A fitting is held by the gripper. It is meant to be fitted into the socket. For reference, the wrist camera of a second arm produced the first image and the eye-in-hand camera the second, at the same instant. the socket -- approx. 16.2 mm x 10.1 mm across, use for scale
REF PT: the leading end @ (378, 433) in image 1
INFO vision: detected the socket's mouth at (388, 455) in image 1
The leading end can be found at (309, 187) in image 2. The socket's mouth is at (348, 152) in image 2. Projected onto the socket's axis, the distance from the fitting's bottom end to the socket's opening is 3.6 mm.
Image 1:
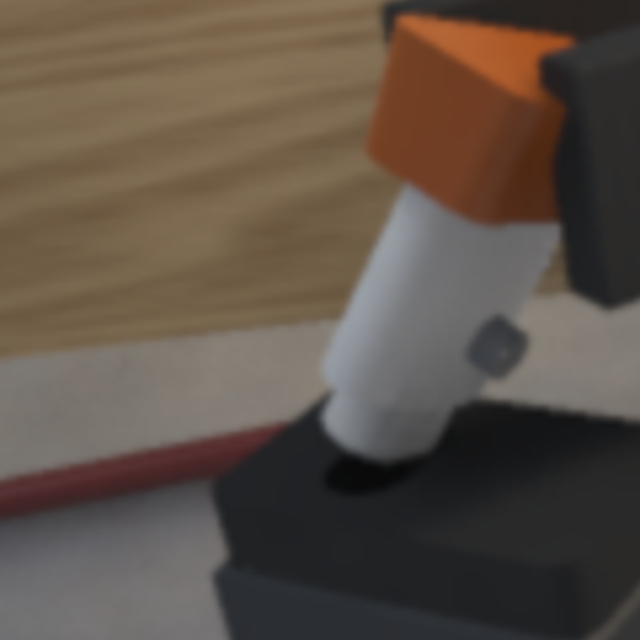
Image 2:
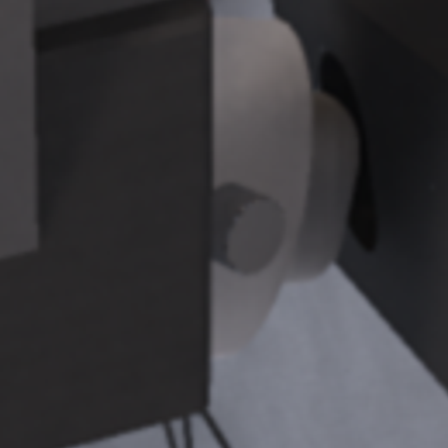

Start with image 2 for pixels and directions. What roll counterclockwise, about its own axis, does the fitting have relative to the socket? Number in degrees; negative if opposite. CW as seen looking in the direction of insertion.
-1
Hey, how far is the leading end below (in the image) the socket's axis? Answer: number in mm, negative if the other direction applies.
1.8
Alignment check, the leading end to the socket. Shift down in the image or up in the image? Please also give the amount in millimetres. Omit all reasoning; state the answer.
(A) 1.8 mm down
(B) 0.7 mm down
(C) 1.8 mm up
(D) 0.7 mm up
C
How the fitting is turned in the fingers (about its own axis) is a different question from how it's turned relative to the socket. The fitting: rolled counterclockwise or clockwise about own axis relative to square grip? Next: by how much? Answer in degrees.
31 deg counterclockwise
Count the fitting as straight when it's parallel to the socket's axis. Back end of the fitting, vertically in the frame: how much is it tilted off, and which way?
8°, up
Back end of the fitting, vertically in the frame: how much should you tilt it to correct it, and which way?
8°, down
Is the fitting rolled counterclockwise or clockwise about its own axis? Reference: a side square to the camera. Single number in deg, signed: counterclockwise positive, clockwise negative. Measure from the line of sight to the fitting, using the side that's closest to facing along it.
-20
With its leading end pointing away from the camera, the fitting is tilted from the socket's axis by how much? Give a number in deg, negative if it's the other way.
33
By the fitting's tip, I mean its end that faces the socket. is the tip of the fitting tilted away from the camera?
yes
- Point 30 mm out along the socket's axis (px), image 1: (332, 183)
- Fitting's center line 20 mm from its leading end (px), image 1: (461, 261)
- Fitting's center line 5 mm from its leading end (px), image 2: (263, 190)
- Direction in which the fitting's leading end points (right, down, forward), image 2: [0.74, -0.04, 0.68]
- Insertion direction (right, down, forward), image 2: [0.95, -0.25, 0.17]
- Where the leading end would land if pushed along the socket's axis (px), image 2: (354, 175)
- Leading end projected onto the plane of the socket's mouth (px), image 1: (385, 464)
